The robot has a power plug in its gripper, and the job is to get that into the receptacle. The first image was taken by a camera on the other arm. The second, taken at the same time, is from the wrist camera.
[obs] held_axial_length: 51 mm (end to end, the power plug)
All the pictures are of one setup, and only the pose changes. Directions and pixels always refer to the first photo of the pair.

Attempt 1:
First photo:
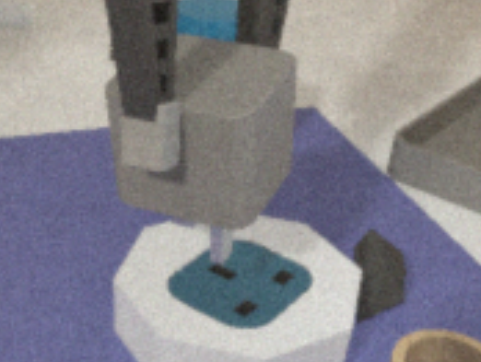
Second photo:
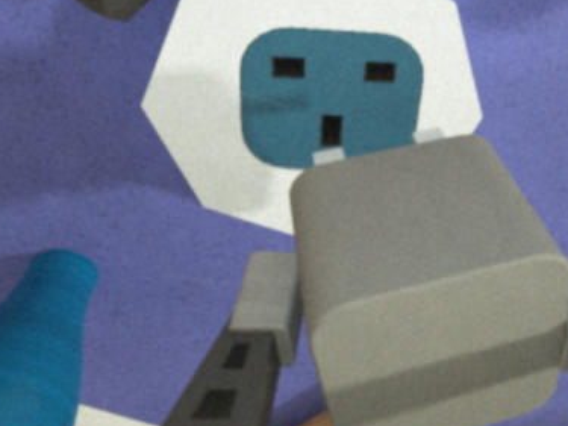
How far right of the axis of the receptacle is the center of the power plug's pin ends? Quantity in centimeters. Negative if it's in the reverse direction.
-1.2
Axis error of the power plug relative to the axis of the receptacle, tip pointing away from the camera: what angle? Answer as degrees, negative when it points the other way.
4
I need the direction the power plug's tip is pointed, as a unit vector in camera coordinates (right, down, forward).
[0.04, 0.72, 0.69]

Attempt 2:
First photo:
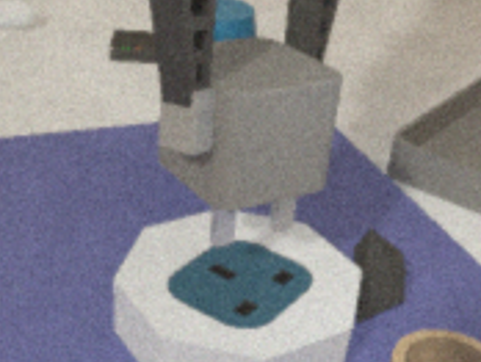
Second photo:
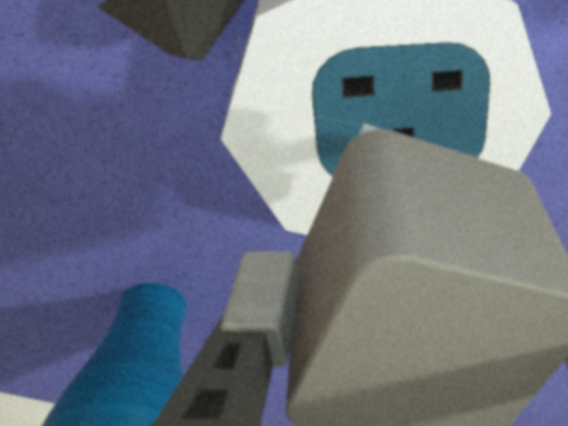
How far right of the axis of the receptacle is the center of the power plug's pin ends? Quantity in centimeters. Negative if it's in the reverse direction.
-0.4
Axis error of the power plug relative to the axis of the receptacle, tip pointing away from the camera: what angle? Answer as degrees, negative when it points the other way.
-3
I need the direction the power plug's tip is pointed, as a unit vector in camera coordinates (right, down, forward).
[-0.05, 0.80, 0.60]

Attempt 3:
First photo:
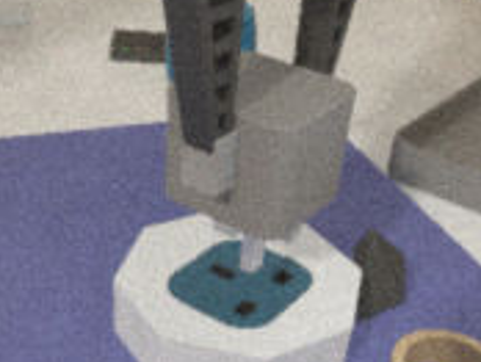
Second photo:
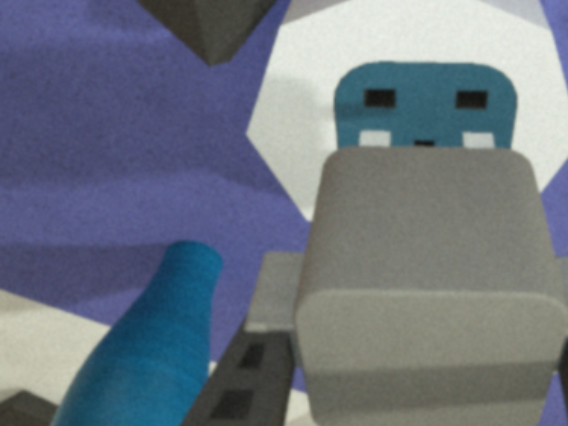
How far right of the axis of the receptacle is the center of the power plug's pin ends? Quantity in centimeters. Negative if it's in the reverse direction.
0.0
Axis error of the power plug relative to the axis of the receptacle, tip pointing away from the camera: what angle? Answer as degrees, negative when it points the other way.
0
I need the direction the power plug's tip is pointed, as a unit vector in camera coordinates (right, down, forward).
[-0.05, 0.76, 0.65]

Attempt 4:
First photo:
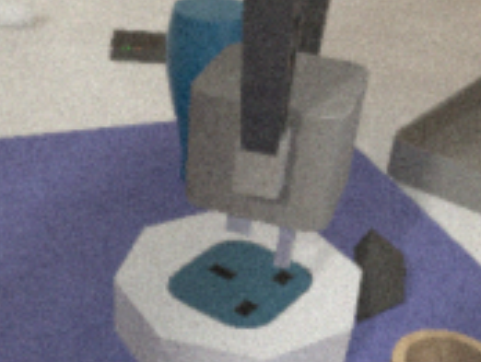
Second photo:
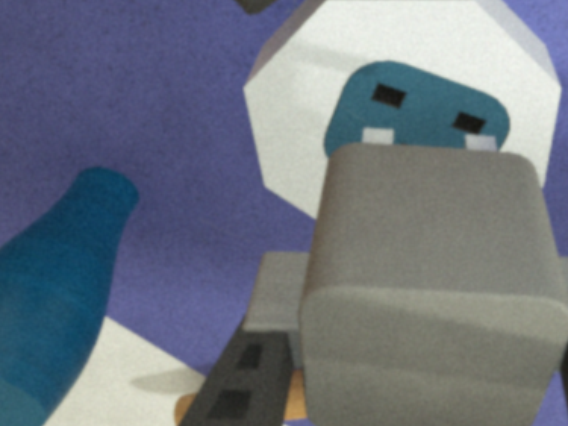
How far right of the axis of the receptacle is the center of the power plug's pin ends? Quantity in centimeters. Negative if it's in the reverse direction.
0.5
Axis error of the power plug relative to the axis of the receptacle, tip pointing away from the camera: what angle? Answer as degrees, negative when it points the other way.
0
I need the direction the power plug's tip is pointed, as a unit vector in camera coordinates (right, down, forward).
[-0.05, 0.76, 0.65]

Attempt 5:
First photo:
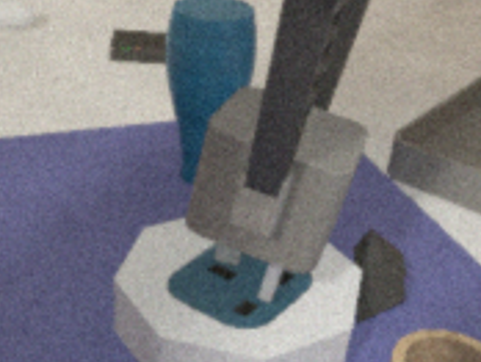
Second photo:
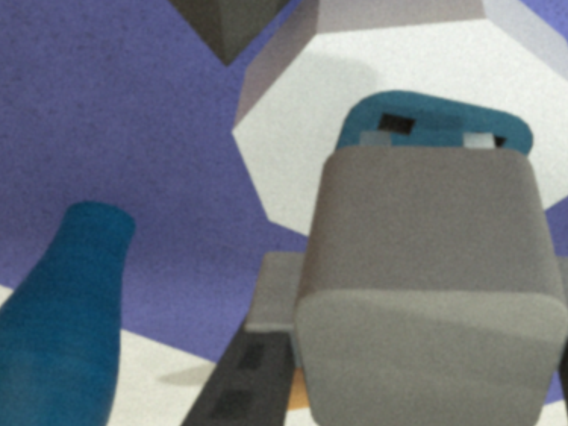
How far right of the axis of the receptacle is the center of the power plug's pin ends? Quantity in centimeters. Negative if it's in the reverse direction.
0.2
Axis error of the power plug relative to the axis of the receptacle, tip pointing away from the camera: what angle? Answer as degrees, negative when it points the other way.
-2
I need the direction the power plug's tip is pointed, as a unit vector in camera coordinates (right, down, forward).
[-0.21, 0.75, 0.62]
